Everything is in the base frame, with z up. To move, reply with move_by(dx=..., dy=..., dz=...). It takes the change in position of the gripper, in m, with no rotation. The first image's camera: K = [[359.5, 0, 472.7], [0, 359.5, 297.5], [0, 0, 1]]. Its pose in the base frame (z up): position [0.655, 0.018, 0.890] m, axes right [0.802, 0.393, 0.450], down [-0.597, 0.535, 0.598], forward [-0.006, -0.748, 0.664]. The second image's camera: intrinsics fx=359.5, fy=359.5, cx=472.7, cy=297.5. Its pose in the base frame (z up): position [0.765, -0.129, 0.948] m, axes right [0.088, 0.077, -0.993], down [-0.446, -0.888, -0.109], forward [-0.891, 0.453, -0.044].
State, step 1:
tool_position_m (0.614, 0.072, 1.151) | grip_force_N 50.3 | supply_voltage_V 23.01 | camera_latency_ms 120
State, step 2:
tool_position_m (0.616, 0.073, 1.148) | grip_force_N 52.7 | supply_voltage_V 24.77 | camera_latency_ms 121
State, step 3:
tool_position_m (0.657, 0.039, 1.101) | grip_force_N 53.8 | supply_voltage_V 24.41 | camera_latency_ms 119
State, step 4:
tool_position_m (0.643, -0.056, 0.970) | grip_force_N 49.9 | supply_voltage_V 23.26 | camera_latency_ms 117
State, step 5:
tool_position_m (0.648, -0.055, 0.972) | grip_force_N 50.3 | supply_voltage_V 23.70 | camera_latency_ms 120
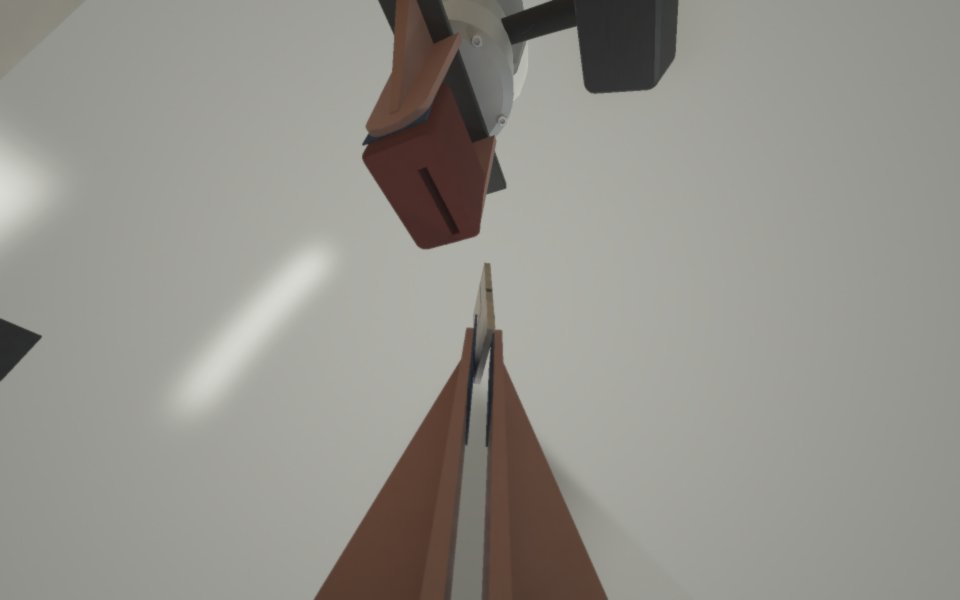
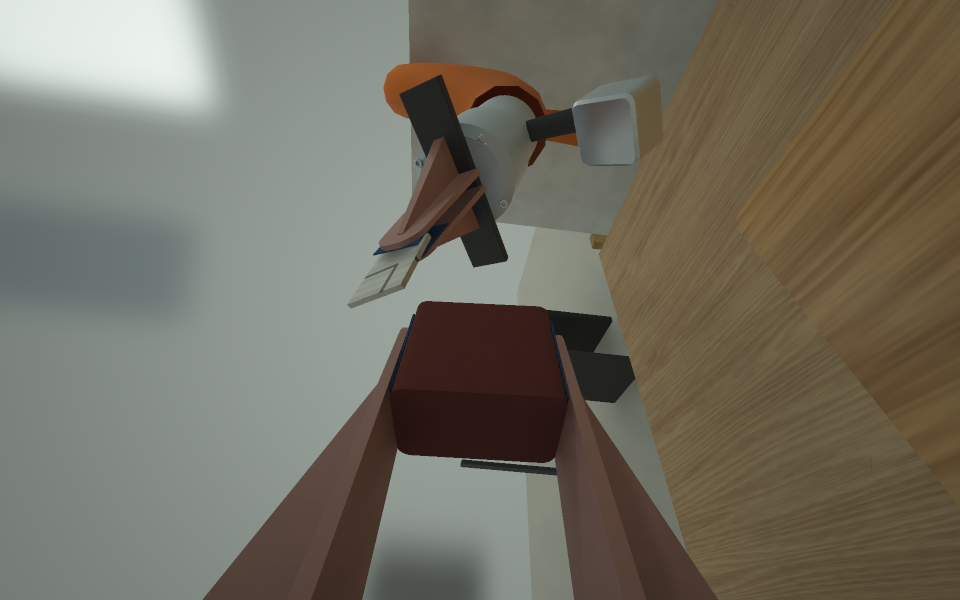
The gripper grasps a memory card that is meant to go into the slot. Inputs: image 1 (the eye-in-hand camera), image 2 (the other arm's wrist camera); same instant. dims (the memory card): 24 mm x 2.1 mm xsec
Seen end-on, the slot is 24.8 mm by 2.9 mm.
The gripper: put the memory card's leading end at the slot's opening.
move_by(dx=0.006, dy=-0.007, dz=-0.033)
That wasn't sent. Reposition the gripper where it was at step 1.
move_by(dx=-0.034, dy=0.127, dz=0.179)
